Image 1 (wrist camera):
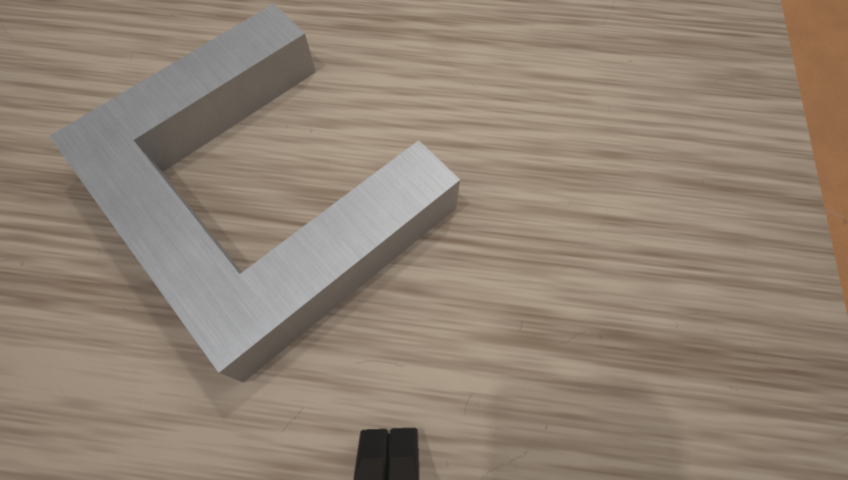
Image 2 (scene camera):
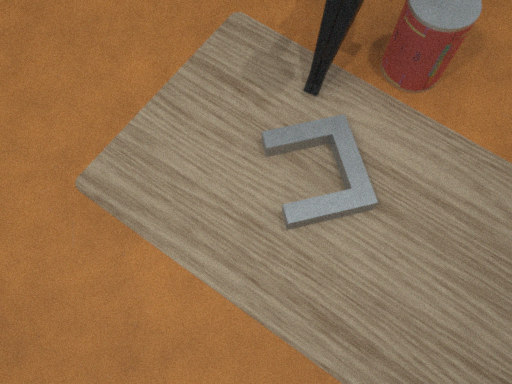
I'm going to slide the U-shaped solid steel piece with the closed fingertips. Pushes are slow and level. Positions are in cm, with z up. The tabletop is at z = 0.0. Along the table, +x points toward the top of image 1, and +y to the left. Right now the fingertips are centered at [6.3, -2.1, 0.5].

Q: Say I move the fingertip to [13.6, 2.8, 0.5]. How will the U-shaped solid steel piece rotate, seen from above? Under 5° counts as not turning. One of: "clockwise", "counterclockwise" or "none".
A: none

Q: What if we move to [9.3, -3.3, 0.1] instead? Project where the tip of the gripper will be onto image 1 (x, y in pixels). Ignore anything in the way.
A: [429, 348]
